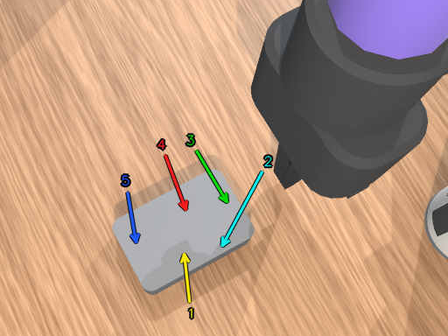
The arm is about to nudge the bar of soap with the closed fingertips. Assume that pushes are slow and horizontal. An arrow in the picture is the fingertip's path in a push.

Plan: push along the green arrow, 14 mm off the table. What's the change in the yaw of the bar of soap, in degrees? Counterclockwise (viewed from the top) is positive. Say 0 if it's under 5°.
-27
